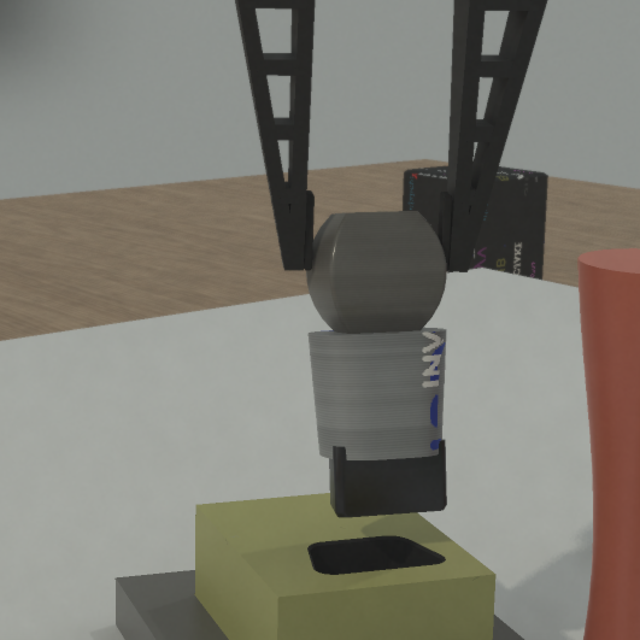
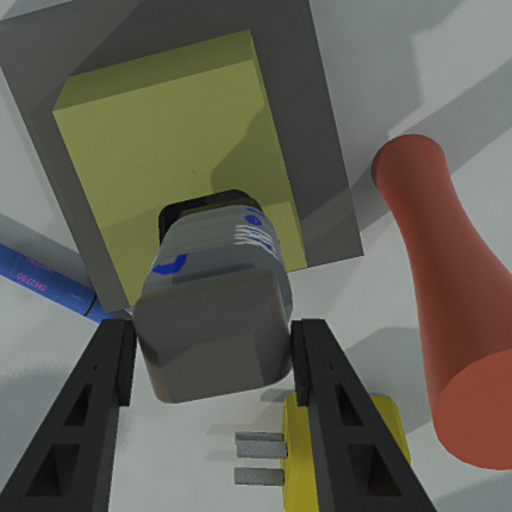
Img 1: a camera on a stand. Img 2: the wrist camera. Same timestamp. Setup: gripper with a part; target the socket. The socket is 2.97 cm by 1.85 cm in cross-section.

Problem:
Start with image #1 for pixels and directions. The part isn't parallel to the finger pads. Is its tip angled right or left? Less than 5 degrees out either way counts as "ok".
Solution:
ok
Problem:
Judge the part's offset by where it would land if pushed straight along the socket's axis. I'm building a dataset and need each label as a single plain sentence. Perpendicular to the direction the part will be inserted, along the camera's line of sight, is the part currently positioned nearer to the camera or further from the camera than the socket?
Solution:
It is positioned further from the camera.
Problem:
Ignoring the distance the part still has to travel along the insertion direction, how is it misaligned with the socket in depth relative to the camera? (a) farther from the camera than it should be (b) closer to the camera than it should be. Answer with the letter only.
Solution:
a
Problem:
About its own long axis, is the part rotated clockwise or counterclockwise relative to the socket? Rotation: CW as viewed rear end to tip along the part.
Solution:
clockwise
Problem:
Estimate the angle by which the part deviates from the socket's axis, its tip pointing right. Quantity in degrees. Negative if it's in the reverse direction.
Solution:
3
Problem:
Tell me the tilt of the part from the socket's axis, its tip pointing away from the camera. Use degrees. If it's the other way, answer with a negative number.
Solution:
-10
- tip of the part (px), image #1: (381, 509)
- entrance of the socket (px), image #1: (369, 553)
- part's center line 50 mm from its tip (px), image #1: (376, 288)
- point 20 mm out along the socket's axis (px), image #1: (372, 468)
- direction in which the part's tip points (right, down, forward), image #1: [0.03, 1.00, 0.04]
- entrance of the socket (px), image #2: (210, 228)
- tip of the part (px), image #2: (222, 230)
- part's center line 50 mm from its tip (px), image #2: (214, 323)
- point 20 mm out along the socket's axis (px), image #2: (209, 271)
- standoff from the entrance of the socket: 8.8 mm
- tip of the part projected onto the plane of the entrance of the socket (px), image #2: (222, 212)
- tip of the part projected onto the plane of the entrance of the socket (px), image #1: (380, 546)
